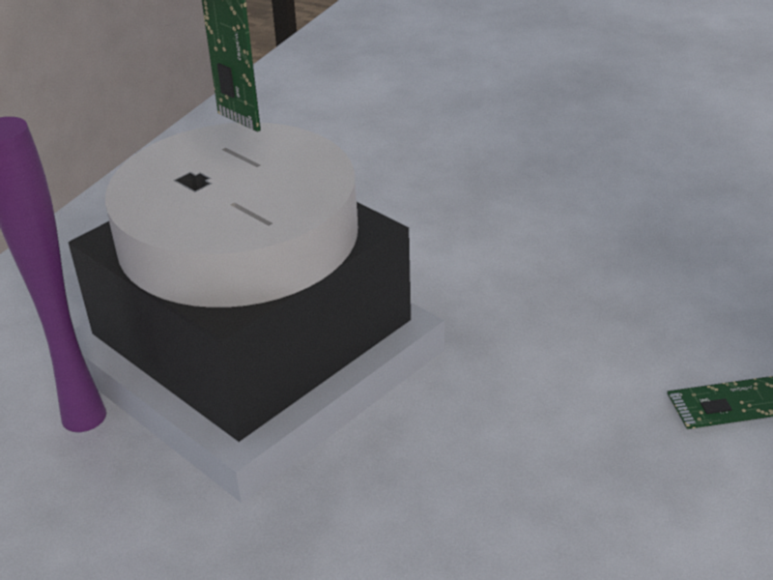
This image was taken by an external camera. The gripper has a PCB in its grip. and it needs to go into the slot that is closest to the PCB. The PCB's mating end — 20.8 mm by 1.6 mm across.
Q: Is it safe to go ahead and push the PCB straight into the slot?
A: Yes. It's lined up and straight, so slide it straight in.
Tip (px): (239, 122)
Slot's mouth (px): (251, 213)
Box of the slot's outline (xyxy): [229, 202, 273, 226]
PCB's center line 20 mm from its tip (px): (232, 67)
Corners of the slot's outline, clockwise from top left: (229, 204), (234, 202), (273, 223), (268, 226)
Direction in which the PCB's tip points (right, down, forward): [0.03, 0.79, 0.61]
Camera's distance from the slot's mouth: 38.2 cm
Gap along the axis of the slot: 37.2 mm
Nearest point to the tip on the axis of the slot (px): (239, 122)
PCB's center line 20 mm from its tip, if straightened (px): (231, 67)
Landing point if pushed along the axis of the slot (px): (251, 213)
